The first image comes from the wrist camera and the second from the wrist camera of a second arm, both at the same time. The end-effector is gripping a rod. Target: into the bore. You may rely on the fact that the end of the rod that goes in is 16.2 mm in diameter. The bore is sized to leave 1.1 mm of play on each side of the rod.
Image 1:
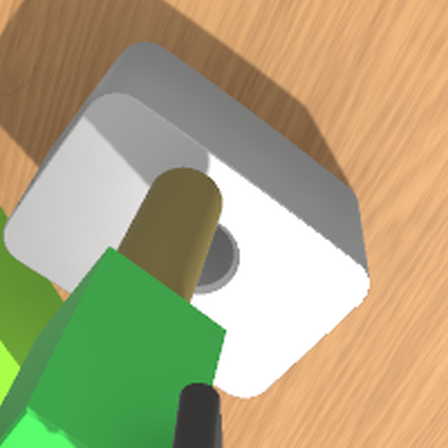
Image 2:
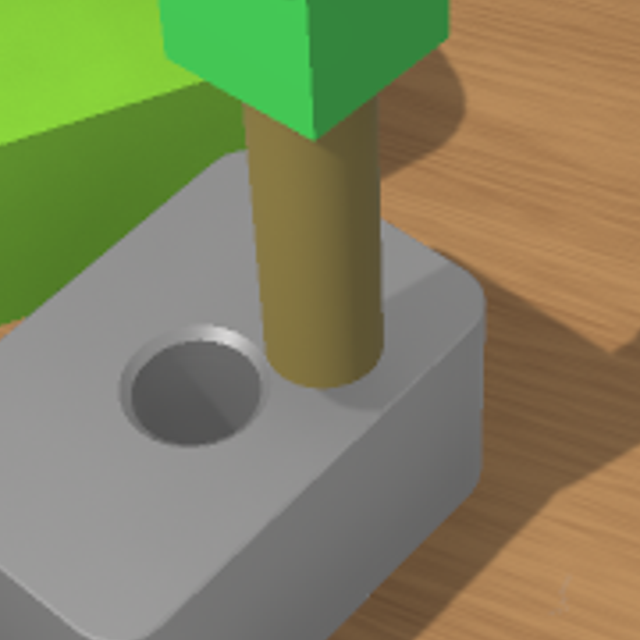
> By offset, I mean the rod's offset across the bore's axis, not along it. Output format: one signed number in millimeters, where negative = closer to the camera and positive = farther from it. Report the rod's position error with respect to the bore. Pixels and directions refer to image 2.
-2.8
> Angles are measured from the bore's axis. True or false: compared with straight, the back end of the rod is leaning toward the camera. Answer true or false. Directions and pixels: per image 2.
false
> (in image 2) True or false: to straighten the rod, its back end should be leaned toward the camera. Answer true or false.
true
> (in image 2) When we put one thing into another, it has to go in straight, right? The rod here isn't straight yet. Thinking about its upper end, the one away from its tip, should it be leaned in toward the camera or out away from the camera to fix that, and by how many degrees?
In toward the camera, 5 degrees.
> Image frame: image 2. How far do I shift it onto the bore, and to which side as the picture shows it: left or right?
18.3 mm to the left
